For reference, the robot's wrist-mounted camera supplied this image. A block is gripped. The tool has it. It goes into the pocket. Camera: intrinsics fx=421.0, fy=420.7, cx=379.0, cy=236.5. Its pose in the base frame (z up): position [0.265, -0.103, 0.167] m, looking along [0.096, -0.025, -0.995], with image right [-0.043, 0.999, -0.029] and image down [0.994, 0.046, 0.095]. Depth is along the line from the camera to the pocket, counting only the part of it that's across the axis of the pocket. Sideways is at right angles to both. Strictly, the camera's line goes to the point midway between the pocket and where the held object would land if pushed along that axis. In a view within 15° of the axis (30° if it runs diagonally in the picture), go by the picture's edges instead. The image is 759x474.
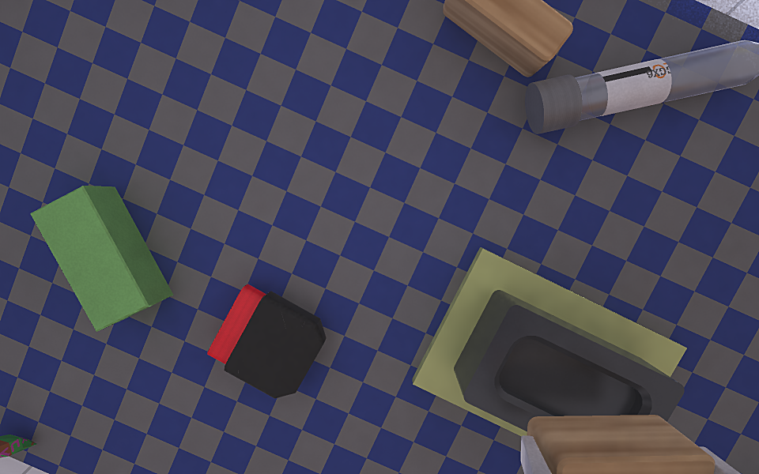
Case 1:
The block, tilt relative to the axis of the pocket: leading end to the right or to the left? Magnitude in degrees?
left, 2°

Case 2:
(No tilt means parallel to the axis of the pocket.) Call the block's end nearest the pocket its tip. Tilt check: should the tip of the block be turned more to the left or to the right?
right

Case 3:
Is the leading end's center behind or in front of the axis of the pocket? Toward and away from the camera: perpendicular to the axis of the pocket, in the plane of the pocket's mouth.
behind

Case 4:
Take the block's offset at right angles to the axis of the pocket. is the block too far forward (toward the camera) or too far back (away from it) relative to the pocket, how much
too far back, 6.1 mm

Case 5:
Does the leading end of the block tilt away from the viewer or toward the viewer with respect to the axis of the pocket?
toward

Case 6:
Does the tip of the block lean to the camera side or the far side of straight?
It leans to the camera side, by 4°.

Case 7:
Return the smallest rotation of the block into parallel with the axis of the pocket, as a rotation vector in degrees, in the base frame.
[4, -2, 0]

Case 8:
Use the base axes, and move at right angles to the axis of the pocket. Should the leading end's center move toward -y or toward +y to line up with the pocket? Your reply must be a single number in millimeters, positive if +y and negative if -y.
-1.2

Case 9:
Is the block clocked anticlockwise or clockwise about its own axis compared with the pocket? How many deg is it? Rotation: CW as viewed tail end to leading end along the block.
anticlockwise, 25°

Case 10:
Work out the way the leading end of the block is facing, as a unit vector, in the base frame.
[-0.03, -0.08, -1.00]

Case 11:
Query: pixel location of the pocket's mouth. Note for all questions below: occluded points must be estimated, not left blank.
(573, 393)

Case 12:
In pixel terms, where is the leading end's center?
(592, 436)

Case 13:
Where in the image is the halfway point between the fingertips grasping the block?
(609, 452)

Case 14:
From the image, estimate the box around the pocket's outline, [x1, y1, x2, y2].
[500, 342, 645, 443]

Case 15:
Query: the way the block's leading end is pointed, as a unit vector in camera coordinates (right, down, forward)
[-0.05, -0.13, 0.99]

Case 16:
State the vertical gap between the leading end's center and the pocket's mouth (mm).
13.1 mm

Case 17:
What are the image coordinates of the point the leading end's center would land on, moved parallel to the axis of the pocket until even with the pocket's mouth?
(574, 414)

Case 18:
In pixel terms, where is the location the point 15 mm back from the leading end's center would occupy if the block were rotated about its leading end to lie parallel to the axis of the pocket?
(618, 467)

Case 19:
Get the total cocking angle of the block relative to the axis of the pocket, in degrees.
5°
